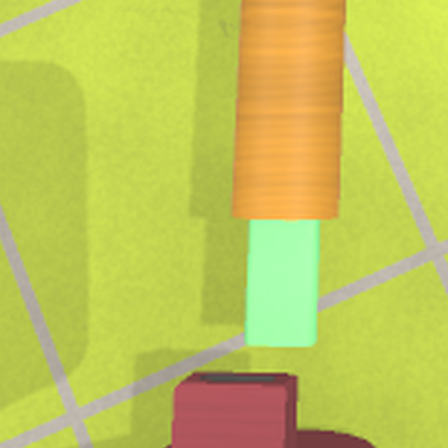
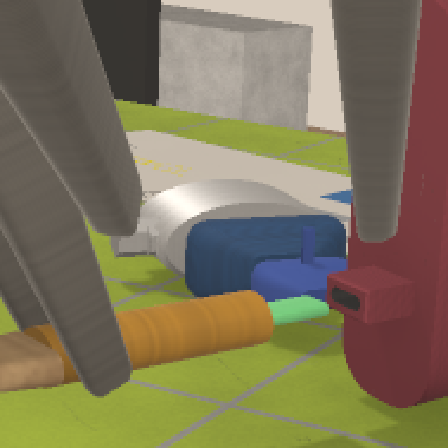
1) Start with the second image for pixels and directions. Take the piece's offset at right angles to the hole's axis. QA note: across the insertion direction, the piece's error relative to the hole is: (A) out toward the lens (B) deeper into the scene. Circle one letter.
B
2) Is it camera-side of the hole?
No.
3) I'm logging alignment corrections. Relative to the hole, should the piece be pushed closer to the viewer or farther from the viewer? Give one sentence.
It should be pushed closer to the viewer.
